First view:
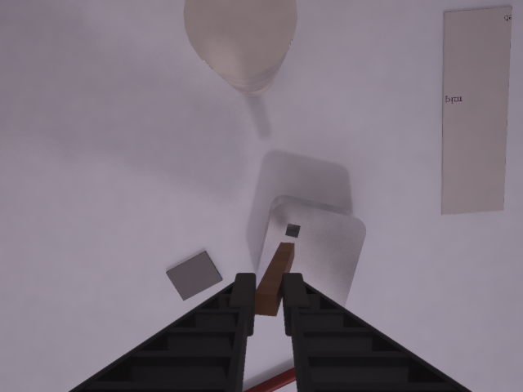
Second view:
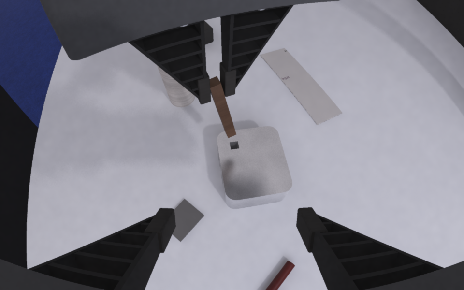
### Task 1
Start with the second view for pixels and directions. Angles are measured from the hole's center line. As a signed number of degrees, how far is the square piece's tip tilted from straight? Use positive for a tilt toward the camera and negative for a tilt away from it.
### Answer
-2°
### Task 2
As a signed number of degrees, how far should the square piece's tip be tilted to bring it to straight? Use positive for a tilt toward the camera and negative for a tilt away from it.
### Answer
+2°
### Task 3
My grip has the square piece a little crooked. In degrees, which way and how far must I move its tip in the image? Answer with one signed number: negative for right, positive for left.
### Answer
10°
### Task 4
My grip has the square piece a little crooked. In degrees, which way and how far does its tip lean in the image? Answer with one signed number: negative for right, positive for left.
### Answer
-10°
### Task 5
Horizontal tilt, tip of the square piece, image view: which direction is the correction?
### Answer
Left
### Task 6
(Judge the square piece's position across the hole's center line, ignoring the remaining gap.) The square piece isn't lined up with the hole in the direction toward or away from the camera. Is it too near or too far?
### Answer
Too near
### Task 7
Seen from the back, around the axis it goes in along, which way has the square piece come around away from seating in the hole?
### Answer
Counterclockwise
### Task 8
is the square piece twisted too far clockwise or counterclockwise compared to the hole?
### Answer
counterclockwise
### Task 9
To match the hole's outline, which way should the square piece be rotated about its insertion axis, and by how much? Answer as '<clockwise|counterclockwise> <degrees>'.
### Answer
clockwise 13
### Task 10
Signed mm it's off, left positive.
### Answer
3.5 mm
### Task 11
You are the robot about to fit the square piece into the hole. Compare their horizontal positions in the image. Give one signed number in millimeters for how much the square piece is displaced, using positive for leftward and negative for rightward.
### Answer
+3.5 mm
